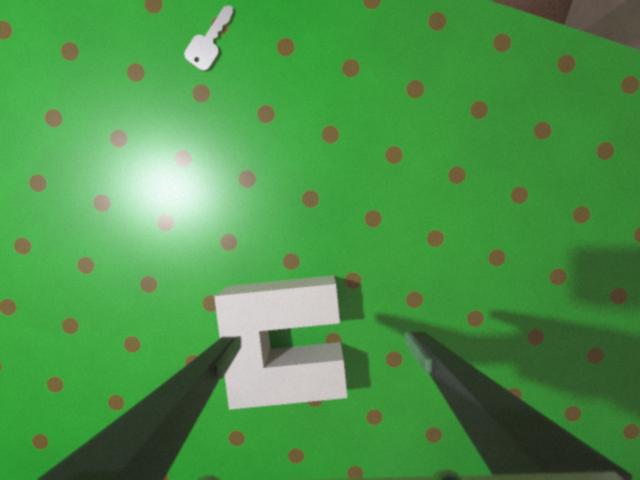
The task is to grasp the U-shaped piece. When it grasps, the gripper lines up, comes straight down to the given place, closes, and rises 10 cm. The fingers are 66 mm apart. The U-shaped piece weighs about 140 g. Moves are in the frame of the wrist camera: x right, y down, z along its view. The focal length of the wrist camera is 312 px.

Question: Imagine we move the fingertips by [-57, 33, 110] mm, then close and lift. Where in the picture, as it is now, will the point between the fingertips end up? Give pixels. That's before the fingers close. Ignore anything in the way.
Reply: [246, 337]

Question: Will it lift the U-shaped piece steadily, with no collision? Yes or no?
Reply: Yes

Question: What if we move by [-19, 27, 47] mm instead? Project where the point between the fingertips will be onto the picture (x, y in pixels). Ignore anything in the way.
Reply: [288, 361]

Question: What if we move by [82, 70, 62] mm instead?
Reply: [458, 422]

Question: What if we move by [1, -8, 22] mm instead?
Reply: [324, 307]

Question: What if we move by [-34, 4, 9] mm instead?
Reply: [244, 340]
